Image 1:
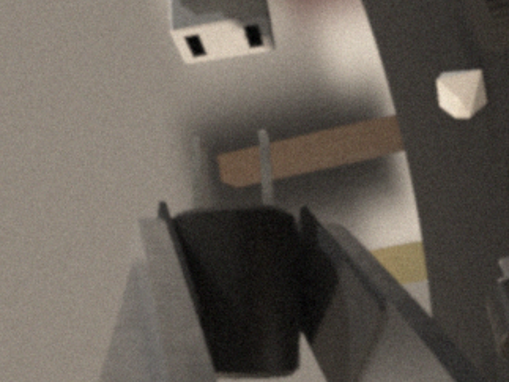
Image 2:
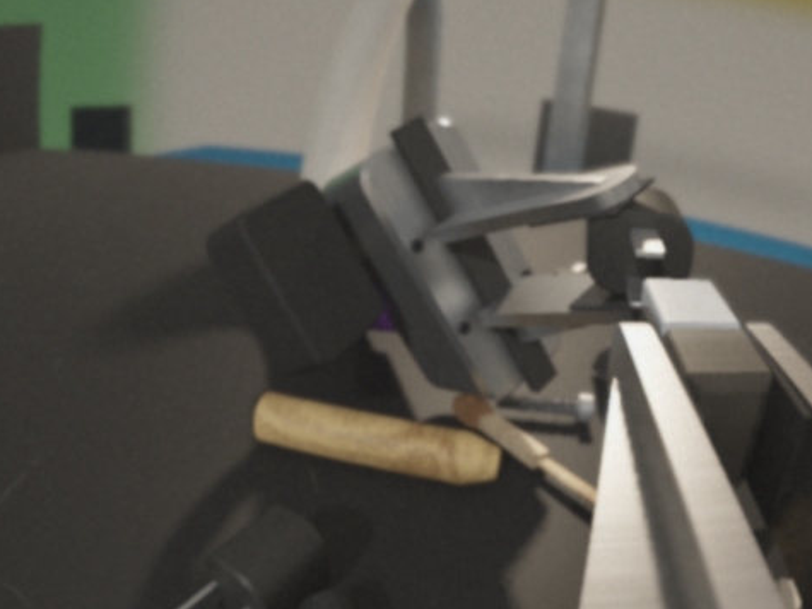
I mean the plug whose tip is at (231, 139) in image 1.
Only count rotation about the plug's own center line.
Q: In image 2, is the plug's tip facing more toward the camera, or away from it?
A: Toward
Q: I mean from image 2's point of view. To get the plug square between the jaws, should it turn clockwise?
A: No
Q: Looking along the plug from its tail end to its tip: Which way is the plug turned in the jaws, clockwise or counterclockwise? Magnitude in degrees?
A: Counterclockwise, 26.6°
